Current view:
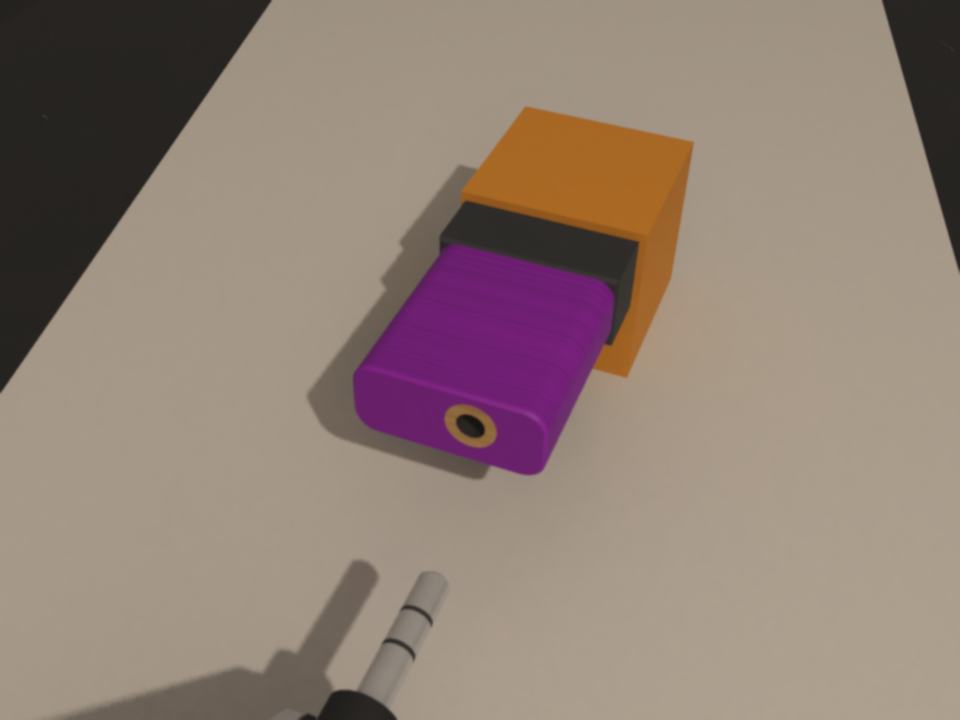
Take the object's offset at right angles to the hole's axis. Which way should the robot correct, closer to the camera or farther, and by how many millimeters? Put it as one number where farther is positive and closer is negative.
+7 mm

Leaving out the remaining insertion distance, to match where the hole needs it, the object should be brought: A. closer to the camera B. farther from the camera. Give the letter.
B

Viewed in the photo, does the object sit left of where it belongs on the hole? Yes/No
No

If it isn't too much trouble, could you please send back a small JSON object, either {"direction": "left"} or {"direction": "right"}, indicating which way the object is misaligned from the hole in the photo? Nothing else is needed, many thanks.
{"direction": "right"}

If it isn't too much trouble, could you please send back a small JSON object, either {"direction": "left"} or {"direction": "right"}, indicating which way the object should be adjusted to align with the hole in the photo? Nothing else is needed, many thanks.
{"direction": "left"}
